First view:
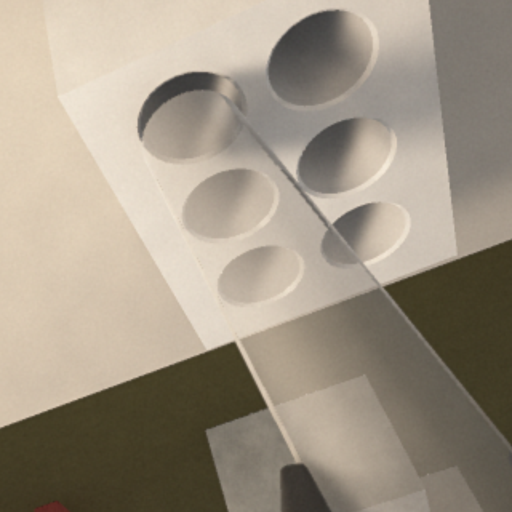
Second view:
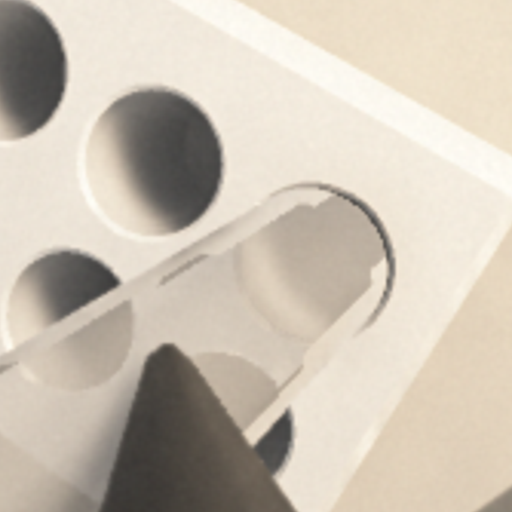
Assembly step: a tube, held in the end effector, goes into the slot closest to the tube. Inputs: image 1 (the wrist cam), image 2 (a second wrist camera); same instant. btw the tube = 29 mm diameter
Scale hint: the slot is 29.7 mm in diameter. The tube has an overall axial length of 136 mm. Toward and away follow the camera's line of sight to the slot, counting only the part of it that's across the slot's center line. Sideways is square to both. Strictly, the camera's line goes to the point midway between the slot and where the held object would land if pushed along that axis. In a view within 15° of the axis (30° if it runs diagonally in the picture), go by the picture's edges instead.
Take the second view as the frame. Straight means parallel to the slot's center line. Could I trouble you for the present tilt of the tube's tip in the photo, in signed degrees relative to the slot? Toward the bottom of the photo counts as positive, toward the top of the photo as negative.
-4°
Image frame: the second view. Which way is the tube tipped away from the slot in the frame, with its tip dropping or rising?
rising
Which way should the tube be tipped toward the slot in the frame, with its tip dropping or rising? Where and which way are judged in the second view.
dropping
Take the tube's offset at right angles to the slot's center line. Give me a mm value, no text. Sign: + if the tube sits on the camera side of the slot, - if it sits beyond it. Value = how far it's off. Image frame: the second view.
2
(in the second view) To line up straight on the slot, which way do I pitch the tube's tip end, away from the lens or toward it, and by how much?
Away from the lens, 4°
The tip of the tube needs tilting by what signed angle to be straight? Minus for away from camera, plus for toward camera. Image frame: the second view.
-4°
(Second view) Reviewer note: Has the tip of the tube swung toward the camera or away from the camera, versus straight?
The tip has swung 4° toward the camera.
